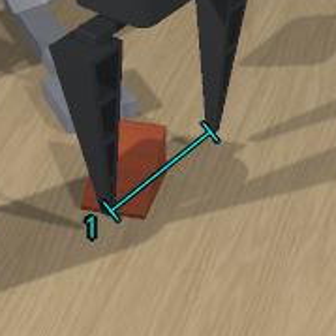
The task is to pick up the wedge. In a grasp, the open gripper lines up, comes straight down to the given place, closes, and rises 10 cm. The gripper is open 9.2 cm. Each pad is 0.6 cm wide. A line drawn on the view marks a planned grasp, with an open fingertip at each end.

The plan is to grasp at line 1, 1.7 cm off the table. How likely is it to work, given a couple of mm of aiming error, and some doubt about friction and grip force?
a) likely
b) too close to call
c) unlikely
c
